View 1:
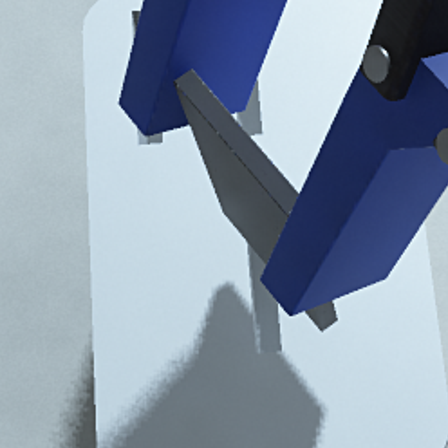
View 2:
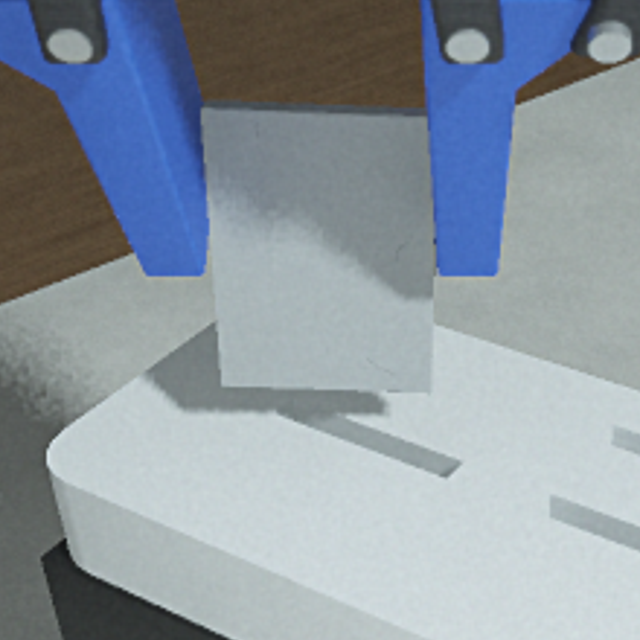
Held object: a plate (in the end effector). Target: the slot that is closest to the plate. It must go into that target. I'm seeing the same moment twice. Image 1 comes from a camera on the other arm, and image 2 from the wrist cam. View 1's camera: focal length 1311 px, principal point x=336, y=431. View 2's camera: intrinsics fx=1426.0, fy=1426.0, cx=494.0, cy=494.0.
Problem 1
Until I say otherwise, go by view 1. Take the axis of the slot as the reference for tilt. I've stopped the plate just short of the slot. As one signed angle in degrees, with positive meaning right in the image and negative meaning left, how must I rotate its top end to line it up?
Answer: 6°
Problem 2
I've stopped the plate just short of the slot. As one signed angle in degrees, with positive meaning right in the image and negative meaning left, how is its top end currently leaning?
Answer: -6°
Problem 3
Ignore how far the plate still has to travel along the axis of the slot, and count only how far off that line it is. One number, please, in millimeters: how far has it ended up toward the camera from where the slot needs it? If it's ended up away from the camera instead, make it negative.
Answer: +4.1 mm
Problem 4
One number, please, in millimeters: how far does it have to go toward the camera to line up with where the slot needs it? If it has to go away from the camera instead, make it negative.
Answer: -4.1 mm
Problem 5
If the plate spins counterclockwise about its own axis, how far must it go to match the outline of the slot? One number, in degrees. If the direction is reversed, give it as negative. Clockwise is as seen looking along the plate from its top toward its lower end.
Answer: -31
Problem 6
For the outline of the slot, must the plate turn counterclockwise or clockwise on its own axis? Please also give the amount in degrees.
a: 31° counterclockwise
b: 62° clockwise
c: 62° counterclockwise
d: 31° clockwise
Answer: d
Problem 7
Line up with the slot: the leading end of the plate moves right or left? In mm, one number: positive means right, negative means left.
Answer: -3.4
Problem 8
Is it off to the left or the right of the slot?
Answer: right
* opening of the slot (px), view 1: x=262, y=275
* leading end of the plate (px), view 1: x=279, y=265
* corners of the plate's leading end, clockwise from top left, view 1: x=223, y=213, x=239, y=202, x=338, y=320, x=321, y=332
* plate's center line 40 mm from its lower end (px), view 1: x=241, y=149
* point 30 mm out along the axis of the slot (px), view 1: x=251, y=193
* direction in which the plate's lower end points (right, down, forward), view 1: [0.11, 0.33, 0.94]
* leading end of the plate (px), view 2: x=327, y=384
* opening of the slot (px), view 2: x=367, y=437
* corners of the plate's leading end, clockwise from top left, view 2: x=225, y=375, x=432, y=382, x=431, y=394, x=221, y=387
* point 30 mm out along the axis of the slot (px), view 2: x=354, y=269
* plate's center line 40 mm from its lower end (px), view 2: x=320, y=126
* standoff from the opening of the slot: 10.7 mm
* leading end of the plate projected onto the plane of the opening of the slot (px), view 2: x=333, y=441
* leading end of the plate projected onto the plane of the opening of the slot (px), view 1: x=282, y=292
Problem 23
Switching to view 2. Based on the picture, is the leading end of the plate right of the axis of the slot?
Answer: no
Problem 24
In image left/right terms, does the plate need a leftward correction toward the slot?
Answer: No
